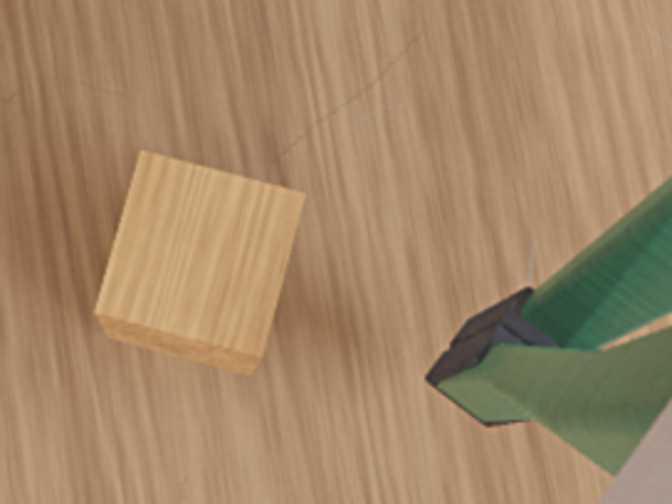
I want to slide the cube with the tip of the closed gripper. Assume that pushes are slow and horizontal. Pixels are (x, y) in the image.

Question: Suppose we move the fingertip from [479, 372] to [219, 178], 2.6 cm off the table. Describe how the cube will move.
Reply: It slides, and turns counterclockwise by about 50° (seen from above).
